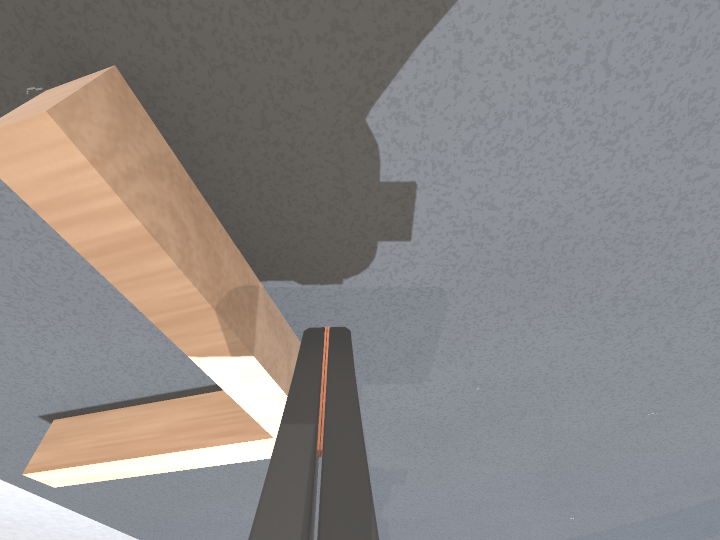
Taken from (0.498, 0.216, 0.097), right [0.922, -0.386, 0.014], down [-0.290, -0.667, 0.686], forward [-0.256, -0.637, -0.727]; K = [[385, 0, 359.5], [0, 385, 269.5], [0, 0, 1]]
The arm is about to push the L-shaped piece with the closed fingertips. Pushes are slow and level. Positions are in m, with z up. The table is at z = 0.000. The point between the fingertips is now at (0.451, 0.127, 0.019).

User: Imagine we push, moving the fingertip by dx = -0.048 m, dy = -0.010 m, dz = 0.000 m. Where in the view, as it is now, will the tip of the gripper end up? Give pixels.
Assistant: (224, 377)

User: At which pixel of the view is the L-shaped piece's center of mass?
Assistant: (194, 386)

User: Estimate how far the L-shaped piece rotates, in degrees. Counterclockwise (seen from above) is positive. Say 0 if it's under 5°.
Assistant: 0

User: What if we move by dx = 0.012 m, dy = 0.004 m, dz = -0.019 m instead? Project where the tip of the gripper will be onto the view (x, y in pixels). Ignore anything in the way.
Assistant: (357, 271)

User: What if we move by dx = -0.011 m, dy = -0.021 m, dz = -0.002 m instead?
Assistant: (326, 365)

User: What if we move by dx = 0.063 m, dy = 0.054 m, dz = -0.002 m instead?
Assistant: (493, 92)

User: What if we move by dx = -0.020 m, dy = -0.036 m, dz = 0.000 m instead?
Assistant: (321, 393)
